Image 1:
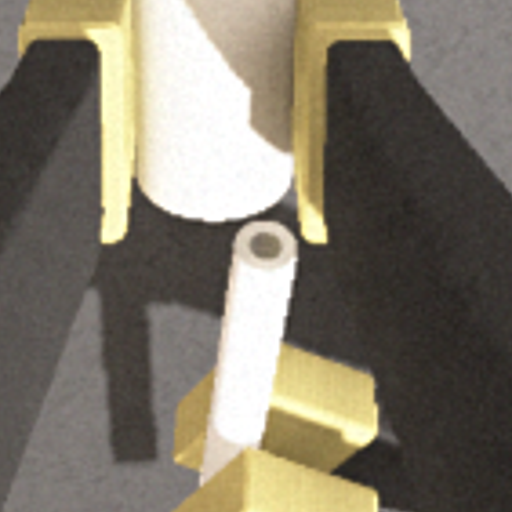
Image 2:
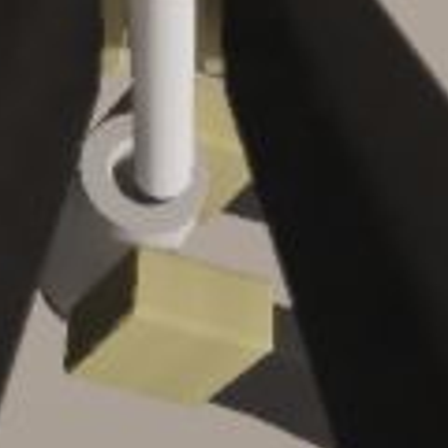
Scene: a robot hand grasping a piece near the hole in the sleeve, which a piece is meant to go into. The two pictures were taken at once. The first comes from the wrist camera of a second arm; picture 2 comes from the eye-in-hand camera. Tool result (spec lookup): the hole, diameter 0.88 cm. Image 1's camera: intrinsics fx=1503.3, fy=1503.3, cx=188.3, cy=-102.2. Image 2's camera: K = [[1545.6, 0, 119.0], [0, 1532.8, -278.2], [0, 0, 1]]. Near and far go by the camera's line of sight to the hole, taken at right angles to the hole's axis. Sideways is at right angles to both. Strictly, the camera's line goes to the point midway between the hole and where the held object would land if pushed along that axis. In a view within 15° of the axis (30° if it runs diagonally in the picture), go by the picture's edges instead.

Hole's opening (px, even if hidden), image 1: [213, 169]
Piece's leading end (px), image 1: [265, 246]
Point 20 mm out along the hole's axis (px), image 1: [214, 311]
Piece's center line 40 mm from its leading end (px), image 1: [234, 431]
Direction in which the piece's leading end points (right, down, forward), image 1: [0.07, -0.75, -0.66]
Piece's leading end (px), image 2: [162, 172]
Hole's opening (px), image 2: [145, 171]
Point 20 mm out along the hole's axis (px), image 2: [185, 91]
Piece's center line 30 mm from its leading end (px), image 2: [162, 12]
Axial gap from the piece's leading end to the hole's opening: 10.6 mm
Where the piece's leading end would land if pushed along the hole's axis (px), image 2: [141, 213]
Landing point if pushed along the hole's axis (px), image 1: [267, 168]
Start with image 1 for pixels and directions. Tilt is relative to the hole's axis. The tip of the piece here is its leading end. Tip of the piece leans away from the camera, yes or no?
No
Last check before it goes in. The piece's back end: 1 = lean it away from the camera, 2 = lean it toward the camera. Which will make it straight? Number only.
2
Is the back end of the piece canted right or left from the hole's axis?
Left
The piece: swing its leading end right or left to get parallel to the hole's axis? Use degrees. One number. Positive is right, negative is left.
-5
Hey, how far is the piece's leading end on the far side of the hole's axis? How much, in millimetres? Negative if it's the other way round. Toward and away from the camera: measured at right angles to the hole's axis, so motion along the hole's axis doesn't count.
0.2
